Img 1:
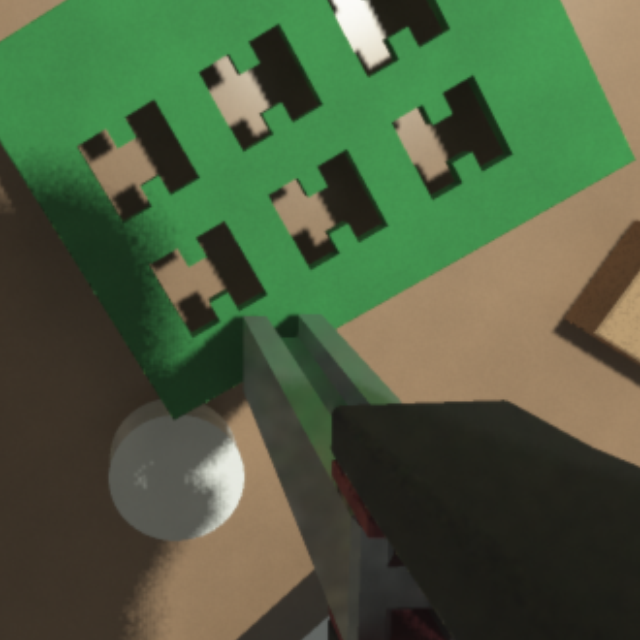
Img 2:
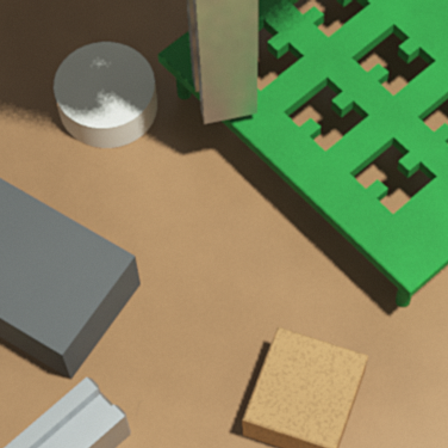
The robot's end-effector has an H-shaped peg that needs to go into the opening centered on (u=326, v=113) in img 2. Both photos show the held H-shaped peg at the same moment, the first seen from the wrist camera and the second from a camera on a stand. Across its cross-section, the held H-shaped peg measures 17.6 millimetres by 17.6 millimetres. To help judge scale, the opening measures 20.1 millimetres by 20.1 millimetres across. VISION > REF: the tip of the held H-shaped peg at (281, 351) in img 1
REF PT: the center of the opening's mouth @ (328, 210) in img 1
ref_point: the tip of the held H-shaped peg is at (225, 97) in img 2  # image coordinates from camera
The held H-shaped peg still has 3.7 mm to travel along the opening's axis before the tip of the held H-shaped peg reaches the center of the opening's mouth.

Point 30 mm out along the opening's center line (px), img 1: (366, 230)
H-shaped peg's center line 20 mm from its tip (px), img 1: (298, 380)
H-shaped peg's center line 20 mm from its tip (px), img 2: (223, 60)
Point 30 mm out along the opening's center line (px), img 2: (331, 57)
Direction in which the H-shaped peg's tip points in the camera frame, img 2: [-0.01, 0.33, 0.94]
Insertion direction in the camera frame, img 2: [-0.01, 0.33, 0.94]
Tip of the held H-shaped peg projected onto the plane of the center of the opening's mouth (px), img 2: (225, 104)
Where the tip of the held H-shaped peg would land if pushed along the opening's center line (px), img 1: (278, 346)
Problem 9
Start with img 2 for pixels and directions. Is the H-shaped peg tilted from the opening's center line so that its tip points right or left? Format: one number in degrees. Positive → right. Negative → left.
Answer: 0
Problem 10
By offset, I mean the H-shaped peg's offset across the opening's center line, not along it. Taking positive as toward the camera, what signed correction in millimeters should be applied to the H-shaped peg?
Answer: +3 mm
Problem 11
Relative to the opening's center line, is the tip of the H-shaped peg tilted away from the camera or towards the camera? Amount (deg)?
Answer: 0°
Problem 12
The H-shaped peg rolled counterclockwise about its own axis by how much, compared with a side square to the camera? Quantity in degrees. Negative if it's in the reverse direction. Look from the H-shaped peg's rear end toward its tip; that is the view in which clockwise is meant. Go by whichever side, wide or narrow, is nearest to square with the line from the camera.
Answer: 11
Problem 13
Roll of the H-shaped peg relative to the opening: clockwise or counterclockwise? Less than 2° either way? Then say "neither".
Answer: Clockwise
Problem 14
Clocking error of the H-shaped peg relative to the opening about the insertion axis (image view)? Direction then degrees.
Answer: CW 29 deg
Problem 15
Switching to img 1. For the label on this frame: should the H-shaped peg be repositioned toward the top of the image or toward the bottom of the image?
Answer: Top
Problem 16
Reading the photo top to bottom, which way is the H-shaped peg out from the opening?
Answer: Toward the bottom
